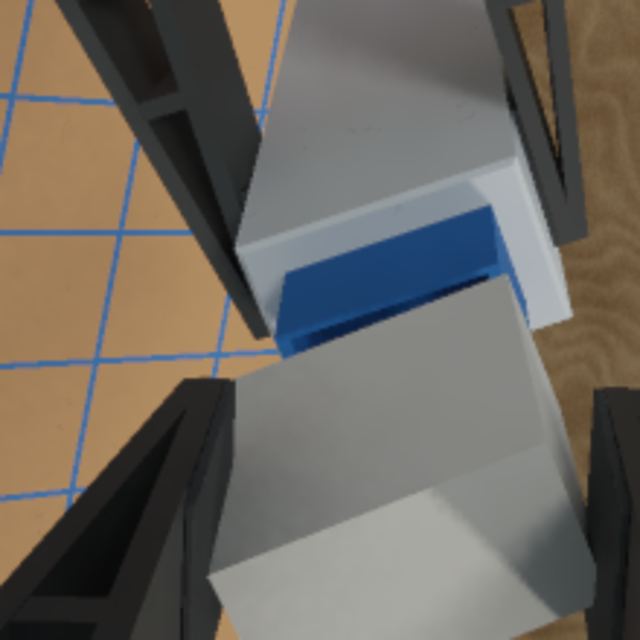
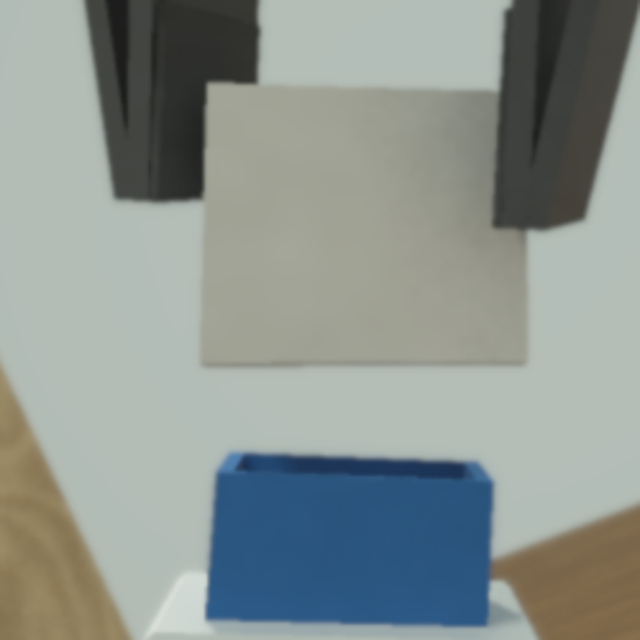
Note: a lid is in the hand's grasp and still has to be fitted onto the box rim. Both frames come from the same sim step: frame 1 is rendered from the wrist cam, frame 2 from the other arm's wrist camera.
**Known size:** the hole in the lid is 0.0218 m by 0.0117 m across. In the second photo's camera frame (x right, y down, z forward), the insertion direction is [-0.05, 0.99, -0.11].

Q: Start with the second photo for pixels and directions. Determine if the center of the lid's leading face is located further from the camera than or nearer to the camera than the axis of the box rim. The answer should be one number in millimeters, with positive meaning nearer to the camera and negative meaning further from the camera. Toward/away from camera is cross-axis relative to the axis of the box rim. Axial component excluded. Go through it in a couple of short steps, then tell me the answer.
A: The second photo: leading end at x=363, y=364, box rim at x=356, y=466
The first photo: leading end at x=398, y=392, box rim at x=406, y=352
Let g be the gap along the axis, d the offset away from the second photo's camera, and s the offset to the right in the second photo
s ≈ 0.1 mm
In the second photo it looks 8.0 mm out along the axis: 0.99 g + 0.14 d = 8.0
In the first photo it looks 3.2 mm out along the axis: 0.56 g + 0.79 d + 0.26 s = 3.2
Solving: g = 8.3 mm, d = -1.9 mm
Answer: 1.9

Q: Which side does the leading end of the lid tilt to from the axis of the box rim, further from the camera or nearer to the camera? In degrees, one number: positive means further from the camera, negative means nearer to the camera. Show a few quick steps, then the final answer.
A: If it were straight, the lid would be seen about 87° from end-on
It's seen about 89° from end-on
Its back end leans 89 - 87 = 2° further from the camera, so its leading end points nearer to the camera
Answer: -2

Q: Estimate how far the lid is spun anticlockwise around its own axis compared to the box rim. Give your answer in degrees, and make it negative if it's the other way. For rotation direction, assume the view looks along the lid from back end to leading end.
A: 1

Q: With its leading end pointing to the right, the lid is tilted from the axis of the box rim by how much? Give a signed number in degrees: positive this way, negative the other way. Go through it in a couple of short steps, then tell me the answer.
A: Leading end at x=363, y=364
20 mm back along its center line: x=365, y=119
If it were straight, that would be at x=378, y=118
The difference has a component of 12.4 px to the left
At about 12.13 px/mm, that's 12.4 / 12.13 = 1.0 mm
Its back end leans asin(1.0 / 20) = 3° that way, so its leading end points to the right
Answer: 3

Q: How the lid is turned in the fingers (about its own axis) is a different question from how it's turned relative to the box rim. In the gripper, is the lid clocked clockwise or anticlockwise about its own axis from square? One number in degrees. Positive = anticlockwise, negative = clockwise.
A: 22

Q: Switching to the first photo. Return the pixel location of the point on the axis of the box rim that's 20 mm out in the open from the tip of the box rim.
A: x=405, y=507

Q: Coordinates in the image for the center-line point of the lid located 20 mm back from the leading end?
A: x=413, y=574

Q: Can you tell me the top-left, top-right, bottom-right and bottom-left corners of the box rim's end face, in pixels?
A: x=273, y=337, x=498, y=262, x=535, y=366, x=316, y=439

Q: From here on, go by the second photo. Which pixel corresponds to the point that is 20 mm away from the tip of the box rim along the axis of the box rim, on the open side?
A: x=371, y=221

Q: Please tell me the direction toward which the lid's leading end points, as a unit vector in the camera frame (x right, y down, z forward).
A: [0.00, 0.99, -0.14]

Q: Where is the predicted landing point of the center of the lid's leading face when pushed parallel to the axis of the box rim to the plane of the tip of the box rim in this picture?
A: x=356, y=469

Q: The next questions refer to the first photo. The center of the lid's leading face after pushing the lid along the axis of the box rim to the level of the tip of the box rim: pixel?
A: x=399, y=335
